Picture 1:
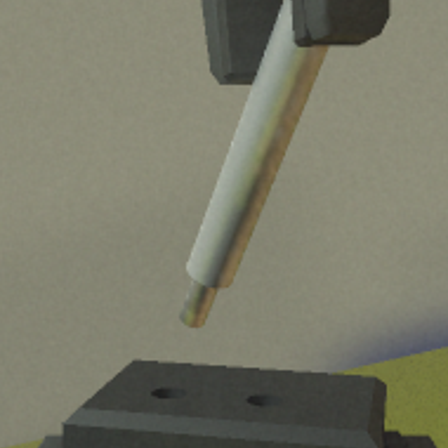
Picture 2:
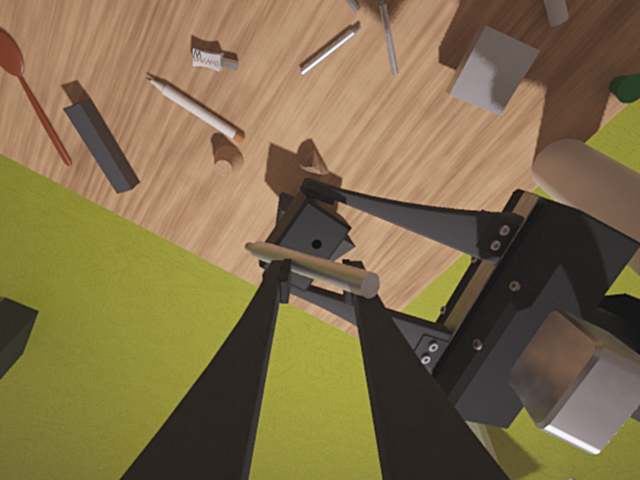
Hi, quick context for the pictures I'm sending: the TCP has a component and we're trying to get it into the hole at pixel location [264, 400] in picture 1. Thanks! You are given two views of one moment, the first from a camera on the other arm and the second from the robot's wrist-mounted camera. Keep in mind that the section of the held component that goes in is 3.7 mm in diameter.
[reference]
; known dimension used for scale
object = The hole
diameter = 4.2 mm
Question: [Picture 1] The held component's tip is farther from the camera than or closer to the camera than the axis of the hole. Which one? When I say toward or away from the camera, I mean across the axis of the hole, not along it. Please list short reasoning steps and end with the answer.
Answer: Picture 1: tip at [191, 320], hole at [264, 400]
Picture 2: tip at [248, 246], hole at [316, 244]
Let g be the gap along the axis, d the offset away from picture 1's camera, and s the offset to the right in picture 1
s ≈ -9.0 mm
In picture 1 it looks 10.7 mm out along the axis: 0.95 g + 0.31 d + 0.02 s = 10.7
In picture 2 it looks -10.1 mm out along the axis: 0.37 g - 0.68 d - 0.63 s = -10.1
Solving: g = 3.3 mm, d = 25.0 mm
Answer: Farther
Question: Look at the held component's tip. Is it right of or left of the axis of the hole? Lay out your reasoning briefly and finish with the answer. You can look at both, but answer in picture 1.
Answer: Tip at [191, 320], hole at [264, 400]
Gap along the axis ≈ 3.2 mm
Pushed straight in, it lands at [191, 342]
Its miss has a component of 72.8 px left
Scale that way ≈ 8.05 px/mm
Offset = 72.8 / 8.05 = 9.0 mm
Answer: Left
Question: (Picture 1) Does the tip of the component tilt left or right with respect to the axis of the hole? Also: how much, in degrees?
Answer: 18° left
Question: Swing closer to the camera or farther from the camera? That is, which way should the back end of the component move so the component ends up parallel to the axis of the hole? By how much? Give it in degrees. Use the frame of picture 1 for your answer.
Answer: 22° farther
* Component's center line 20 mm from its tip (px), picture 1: [240, 193]
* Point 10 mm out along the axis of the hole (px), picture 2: [320, 253]
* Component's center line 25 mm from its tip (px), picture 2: [283, 257]
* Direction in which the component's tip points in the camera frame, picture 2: [-0.60, -0.13, 0.79]
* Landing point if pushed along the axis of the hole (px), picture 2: [248, 243]
